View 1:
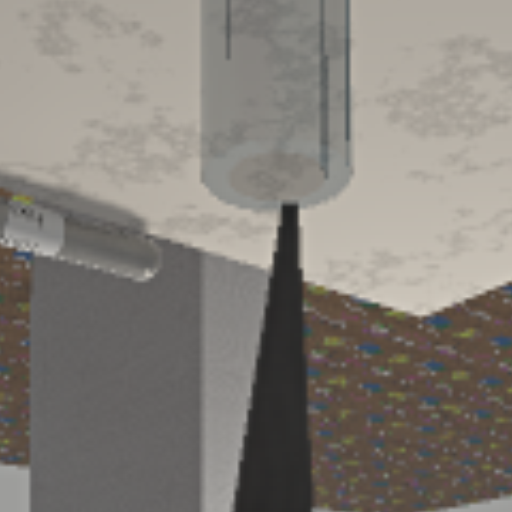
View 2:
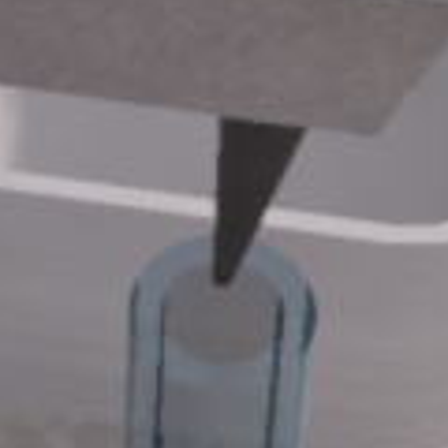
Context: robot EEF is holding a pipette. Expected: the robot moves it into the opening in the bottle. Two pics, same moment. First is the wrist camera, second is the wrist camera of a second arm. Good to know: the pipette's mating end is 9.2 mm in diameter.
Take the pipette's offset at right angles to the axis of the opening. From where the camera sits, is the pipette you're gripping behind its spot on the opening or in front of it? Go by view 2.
Behind

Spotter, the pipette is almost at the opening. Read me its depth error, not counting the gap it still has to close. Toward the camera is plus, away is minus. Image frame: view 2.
-1 mm

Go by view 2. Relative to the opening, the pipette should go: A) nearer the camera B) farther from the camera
A

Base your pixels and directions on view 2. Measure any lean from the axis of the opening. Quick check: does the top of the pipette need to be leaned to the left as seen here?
Yes.

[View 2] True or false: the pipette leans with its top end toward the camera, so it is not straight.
True

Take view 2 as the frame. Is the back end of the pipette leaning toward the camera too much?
Yes
